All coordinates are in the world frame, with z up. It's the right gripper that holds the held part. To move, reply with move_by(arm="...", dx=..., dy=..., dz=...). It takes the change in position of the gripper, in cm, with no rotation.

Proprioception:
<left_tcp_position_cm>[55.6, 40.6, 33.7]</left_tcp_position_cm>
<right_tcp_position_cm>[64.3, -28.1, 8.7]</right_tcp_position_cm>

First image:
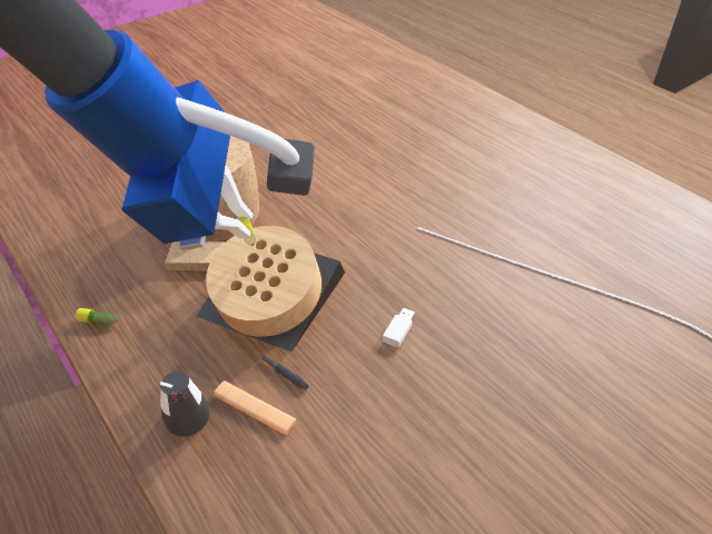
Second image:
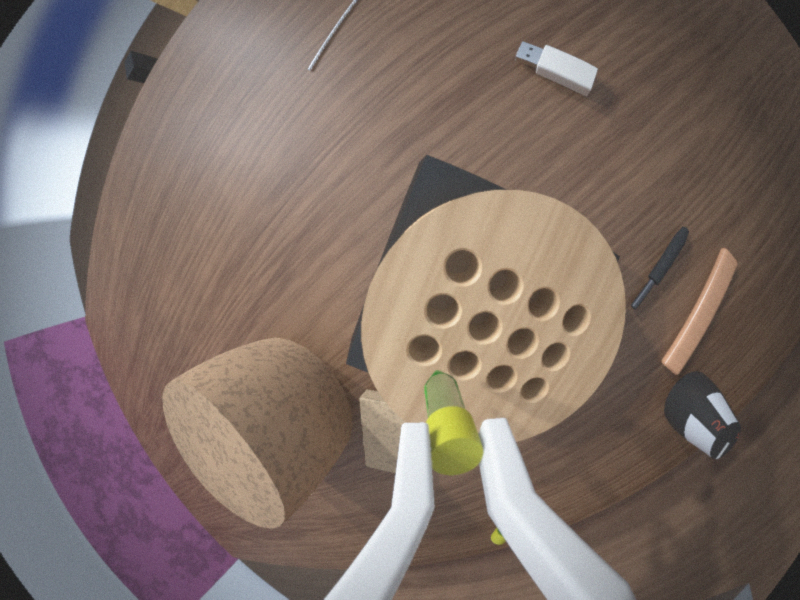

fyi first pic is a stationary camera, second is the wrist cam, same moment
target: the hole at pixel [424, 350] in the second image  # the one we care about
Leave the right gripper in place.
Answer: move_by(arm="right", dx=0.0, dy=0.0, dz=0.0)
